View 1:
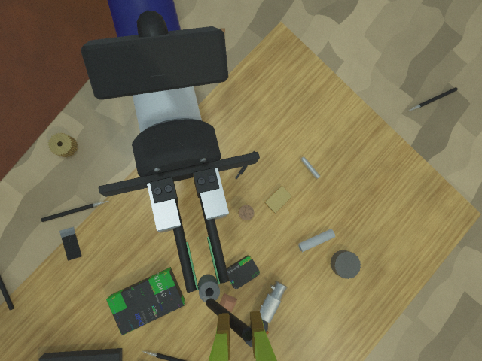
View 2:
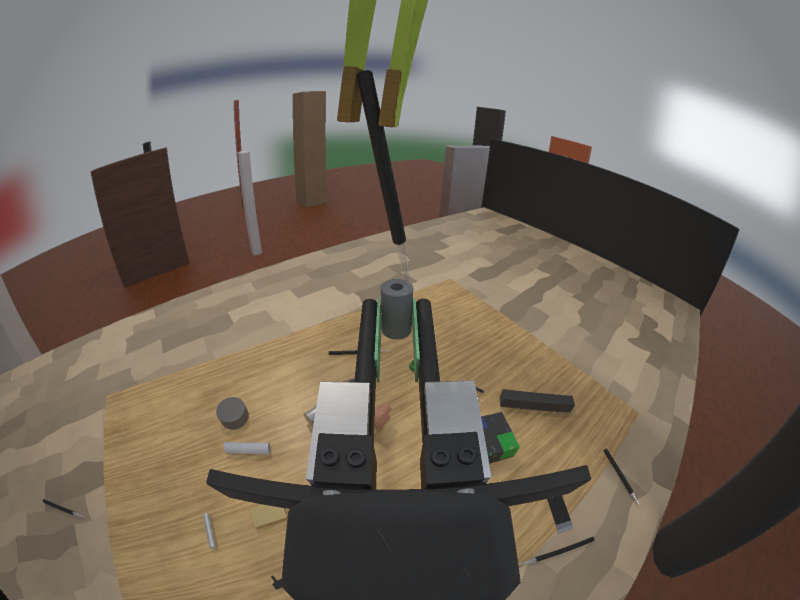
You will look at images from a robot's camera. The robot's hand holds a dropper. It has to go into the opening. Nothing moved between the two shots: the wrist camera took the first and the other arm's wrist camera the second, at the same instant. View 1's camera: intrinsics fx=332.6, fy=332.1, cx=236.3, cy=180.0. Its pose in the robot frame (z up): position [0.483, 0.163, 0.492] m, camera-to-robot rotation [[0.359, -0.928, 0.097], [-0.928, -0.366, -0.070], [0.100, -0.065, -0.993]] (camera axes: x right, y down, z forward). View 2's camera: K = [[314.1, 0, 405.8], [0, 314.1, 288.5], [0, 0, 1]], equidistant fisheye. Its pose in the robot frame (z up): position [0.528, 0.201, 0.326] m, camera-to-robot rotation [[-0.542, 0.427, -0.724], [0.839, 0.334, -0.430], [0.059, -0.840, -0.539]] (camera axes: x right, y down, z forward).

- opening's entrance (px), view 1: [209, 292]
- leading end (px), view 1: [202, 296]
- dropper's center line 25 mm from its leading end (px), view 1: [211, 303]
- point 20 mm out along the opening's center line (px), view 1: [211, 299]
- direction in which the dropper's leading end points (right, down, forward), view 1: [-0.32, 0.14, 0.94]
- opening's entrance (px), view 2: [396, 286]
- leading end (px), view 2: [408, 283]
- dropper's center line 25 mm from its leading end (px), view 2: [398, 235]
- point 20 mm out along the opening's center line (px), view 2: [397, 247]
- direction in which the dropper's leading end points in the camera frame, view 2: [0.17, 0.81, 0.56]
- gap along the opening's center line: 0.10 cm
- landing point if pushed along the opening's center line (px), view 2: [408, 285]
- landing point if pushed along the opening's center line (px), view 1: [202, 295]
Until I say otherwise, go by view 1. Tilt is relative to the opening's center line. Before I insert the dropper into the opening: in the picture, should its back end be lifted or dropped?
Dropped
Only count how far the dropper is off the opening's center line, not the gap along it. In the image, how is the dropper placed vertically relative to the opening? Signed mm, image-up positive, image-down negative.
-2.5 mm
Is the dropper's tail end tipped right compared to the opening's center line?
yes
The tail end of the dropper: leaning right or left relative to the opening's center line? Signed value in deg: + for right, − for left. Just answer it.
+11
